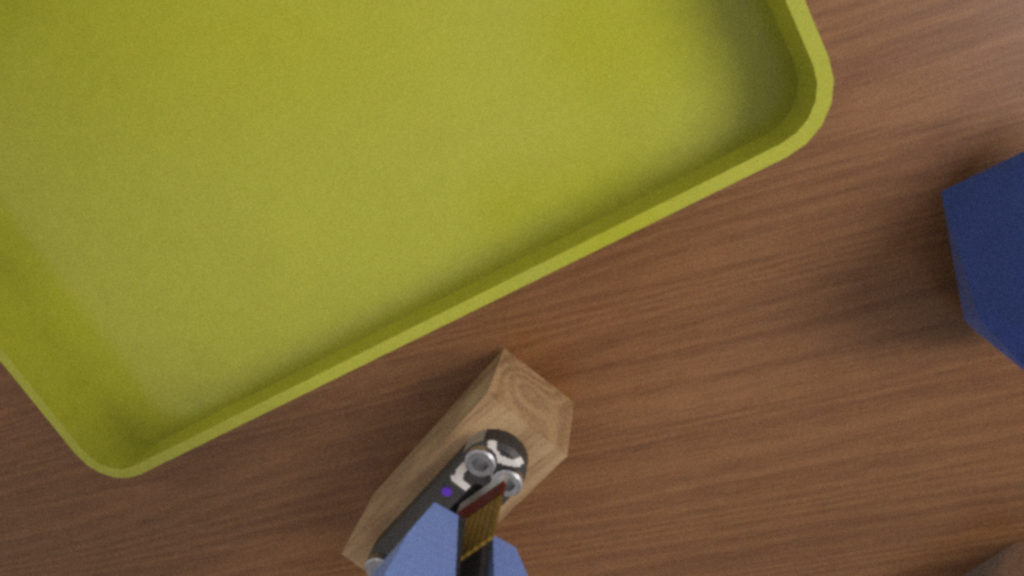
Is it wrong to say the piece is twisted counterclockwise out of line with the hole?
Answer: Yes
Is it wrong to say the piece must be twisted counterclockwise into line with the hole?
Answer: No
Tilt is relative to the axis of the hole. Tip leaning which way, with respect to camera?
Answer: Away from the camera.
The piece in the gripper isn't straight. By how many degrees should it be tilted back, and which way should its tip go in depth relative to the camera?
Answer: 15°, tip toward the camera
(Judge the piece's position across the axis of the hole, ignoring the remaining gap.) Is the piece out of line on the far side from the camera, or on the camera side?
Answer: On the camera side, 10.1 mm.
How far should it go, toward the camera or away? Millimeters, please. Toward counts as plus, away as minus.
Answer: -10.1 mm
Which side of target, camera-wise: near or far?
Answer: Near.
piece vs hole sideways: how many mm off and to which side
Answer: 3.1 mm, right
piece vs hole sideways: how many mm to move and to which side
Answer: 3.1 mm, left
